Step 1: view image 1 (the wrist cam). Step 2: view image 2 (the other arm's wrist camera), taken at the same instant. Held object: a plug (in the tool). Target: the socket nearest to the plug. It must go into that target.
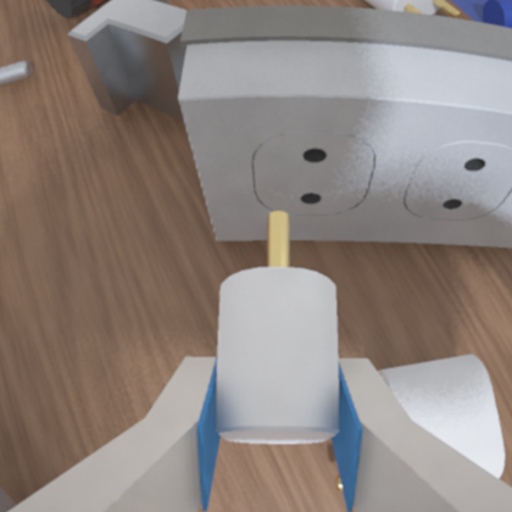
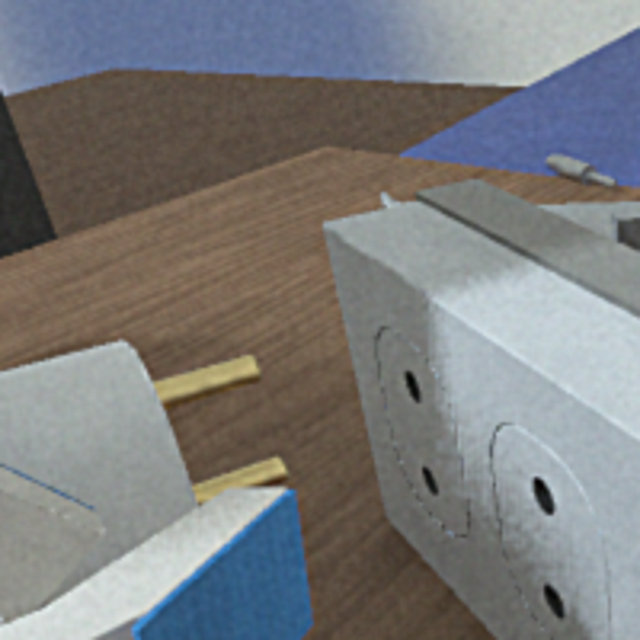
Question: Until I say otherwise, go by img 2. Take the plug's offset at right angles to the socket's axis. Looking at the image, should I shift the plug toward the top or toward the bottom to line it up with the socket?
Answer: Shift it toward the bottom of the image.

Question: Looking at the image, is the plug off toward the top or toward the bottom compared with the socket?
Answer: It's off toward the top of the image.

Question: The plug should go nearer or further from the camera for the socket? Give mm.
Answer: Nearer, 4.1 mm.

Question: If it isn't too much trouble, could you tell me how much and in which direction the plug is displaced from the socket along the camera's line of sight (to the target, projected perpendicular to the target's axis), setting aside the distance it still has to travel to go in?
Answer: 4.1 mm away from the camera
